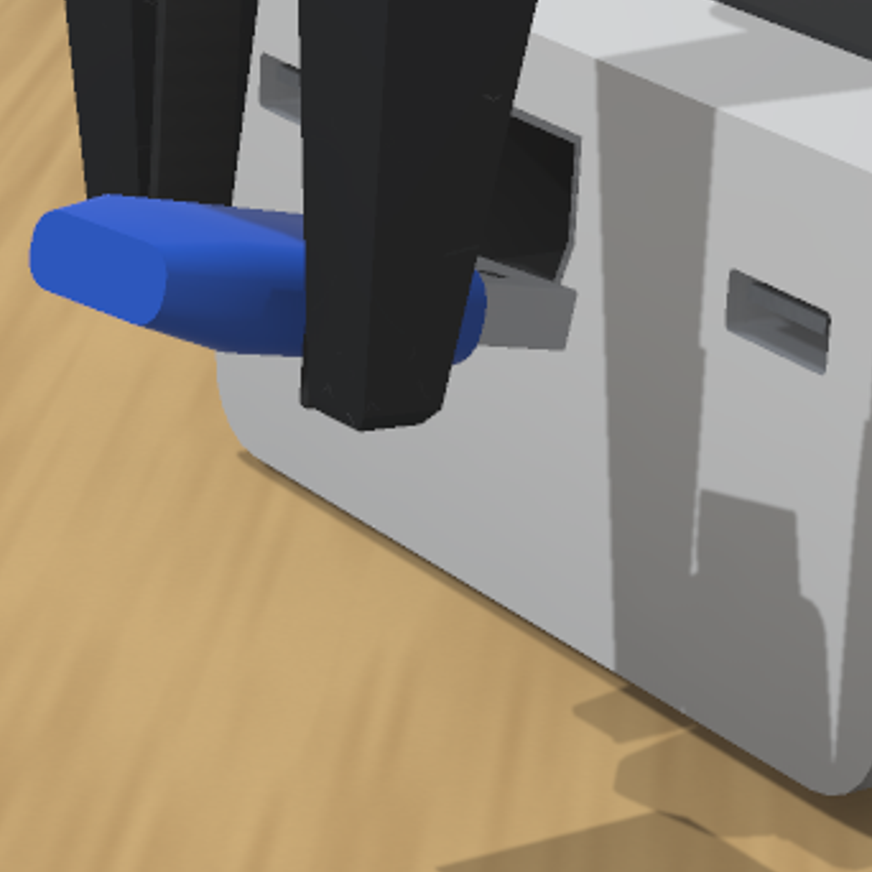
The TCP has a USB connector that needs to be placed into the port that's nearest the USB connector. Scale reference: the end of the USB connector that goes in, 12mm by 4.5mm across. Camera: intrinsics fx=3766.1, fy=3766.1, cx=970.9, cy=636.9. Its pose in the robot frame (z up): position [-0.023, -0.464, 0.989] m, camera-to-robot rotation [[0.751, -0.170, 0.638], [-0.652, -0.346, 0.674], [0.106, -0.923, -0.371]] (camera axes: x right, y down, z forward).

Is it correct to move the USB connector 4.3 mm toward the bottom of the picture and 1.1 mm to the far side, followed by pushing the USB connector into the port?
No. Swing the USB connector's rear end 8.1 degrees toward the bottom of the picture and 14.8 degrees to the far side, pivoting on its leading end. Then make that move, and guide it straight in.
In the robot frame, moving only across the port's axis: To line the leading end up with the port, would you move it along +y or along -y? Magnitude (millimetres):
-y, 0.6 mm
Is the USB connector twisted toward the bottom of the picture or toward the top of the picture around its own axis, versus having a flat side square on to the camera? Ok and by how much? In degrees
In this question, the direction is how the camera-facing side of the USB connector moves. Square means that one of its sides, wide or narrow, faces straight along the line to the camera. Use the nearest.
down, 11.2 degrees
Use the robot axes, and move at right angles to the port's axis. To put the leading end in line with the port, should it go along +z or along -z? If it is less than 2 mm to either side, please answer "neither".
-z
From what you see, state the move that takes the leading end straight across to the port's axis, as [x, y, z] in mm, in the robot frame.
[0.0, -0.6, -4.4]
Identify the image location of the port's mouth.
(777, 321)
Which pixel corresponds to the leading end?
(513, 300)
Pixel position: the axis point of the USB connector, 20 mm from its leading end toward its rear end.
(314, 284)
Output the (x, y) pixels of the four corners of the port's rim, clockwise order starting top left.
(729, 266), (831, 313), (825, 377), (724, 329)
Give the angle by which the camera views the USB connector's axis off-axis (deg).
42.1 degrees
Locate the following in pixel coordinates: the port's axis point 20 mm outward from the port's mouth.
(562, 353)
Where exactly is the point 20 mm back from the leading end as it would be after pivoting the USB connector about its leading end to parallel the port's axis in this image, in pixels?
(272, 333)
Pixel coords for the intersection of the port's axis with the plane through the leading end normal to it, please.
(514, 360)
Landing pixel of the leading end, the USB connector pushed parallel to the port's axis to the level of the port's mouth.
(777, 264)
